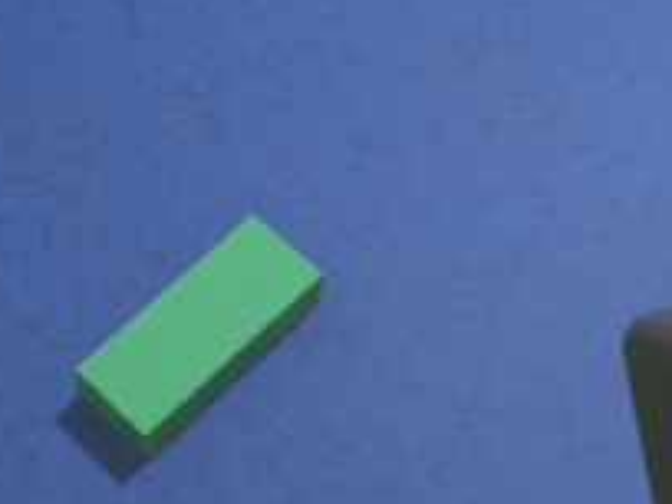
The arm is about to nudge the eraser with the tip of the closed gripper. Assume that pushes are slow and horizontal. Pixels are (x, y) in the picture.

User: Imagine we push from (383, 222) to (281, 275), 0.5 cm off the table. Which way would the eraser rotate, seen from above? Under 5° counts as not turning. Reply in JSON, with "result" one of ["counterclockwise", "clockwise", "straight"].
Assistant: {"result": "straight"}
